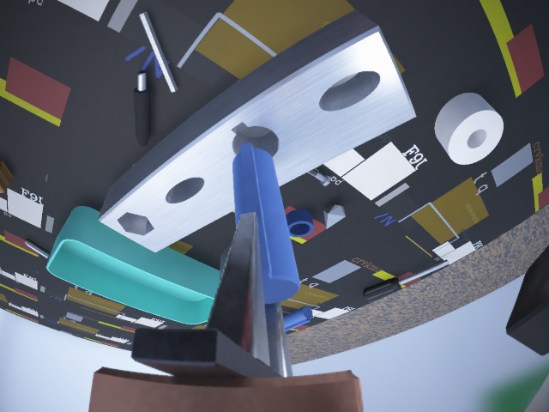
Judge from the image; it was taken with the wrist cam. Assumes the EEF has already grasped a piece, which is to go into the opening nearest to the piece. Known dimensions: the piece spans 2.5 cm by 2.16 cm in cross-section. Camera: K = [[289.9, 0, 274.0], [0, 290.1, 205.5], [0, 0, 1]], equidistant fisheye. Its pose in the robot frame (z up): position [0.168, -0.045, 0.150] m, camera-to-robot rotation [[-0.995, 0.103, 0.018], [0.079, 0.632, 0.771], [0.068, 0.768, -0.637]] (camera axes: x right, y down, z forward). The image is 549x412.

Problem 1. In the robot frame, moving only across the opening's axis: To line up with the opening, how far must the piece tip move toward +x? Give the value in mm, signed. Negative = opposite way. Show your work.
Move to the right ≈ 1.8 mm, along [-0.99, 0.11, 0.00]
Move away from the viewer ≈ -10.0 mm, along [0.11, 0.99, 0.00]
x: 1.8 × -0.99 + -10.0 × 0.11 = -2.9 mm
=> -2.9

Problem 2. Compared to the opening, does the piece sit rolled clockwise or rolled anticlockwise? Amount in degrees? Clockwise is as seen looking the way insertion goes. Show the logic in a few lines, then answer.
Across its tip, its midline runs from x=234, y=168 to x=270, y=159
Matched to the opening, that would run from x=238, y=173 to x=267, y=153
So it's rolled about 23° clockwise
=> clockwise, 23 degrees

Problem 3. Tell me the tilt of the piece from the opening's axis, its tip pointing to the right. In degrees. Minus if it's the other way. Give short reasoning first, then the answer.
Tip at x=252, y=163
50 mm back along its center line: x=263, y=241
If it were straight, that would be at x=255, y=246
The difference has a component of 8.7 px to the right
At about 2.46 px/mm, that's 8.7 / 2.46 = 3.5 mm
Its tail end leans asin(3.5 / 50) = 4° that way, so its tip points to the left
=> -4

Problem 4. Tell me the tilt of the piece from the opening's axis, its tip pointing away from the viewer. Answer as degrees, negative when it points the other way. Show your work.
If it were straight, the piece would be seen about 42° from end-on
It's seen about 39° from end-on
Its tail end leans 42 - 39 = 3° toward the viewer, so its tip points away from the viewer
=> 3

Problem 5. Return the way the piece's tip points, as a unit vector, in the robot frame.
[0.08, 0.05, -1.00]

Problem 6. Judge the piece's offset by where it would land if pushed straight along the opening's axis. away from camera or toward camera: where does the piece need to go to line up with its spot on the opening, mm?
toward camera, 10.0 mm

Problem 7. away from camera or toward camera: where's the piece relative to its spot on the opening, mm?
away from camera, 10.0 mm

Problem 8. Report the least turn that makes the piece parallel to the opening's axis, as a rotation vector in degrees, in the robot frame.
[-3, 4, 0]
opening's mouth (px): x=255, y=145
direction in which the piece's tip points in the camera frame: [-0.14, -0.73, 0.67]
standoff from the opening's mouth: 2.9 mm
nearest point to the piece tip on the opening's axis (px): x=255, y=148
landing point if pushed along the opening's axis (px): x=252, y=160
